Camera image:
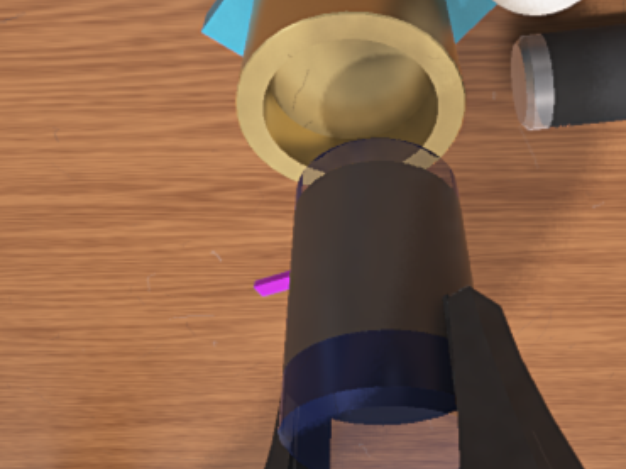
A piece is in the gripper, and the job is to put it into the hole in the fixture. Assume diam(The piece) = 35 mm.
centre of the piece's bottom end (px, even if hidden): (376, 190)
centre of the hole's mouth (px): (350, 113)
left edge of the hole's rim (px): (263, 116)
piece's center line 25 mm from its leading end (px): (380, 286)
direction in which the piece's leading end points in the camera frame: [0.00, -0.72, 0.70]
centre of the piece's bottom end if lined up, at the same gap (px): (351, 178)
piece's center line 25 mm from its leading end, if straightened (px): (380, 284)
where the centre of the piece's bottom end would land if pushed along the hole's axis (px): (373, 125)

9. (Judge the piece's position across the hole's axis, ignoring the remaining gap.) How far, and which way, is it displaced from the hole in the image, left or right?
5.3 mm right

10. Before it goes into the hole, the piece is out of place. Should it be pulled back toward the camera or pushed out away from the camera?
Pulled back

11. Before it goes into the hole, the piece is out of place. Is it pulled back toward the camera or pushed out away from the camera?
Pushed out

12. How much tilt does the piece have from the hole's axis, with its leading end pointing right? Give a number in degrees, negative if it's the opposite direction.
0
